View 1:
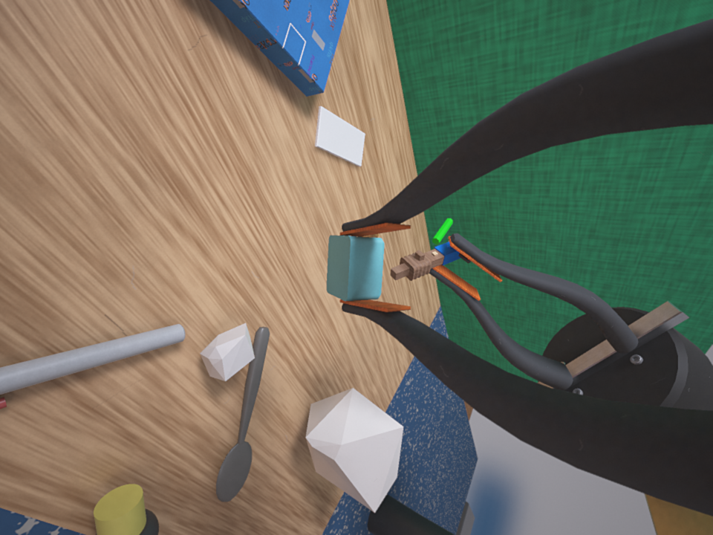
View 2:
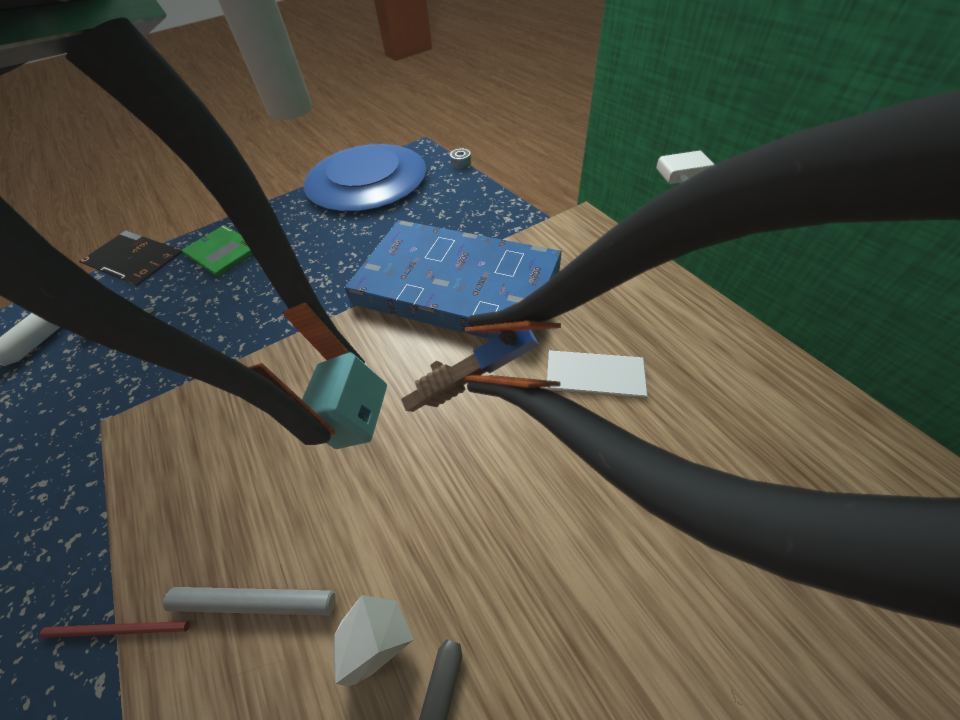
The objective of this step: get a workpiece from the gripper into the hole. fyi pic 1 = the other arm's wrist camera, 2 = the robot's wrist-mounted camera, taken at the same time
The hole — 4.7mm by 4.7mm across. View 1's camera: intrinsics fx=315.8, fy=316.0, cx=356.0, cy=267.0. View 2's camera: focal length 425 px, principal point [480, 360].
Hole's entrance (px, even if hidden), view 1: [368, 278]
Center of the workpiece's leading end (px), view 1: [393, 274]
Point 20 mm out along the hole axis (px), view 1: [404, 277]
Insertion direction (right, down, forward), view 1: [-0.88, -0.01, -0.47]
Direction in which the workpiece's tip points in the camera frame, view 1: [-0.86, 0.31, -0.40]
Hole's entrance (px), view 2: [364, 413]
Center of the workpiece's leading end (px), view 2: [406, 405]
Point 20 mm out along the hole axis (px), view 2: [413, 401]
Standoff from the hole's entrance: 15.2 mm
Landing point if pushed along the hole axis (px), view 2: [371, 414]
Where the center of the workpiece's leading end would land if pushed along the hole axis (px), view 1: [365, 274]

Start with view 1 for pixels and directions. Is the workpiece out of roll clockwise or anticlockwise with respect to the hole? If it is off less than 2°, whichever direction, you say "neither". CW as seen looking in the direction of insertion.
Anticlockwise

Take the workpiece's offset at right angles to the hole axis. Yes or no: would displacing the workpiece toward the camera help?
Yes

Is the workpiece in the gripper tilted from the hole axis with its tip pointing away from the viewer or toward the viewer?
Away

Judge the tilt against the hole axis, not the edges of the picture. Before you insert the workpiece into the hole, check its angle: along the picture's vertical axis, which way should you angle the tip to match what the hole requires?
Up

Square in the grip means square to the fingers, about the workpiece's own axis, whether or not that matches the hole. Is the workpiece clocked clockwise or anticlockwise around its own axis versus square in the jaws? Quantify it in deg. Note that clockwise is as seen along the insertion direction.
13° clockwise

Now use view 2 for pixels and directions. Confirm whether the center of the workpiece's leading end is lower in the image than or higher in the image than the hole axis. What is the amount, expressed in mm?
0.8 mm lower

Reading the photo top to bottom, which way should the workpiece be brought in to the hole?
Toward the top
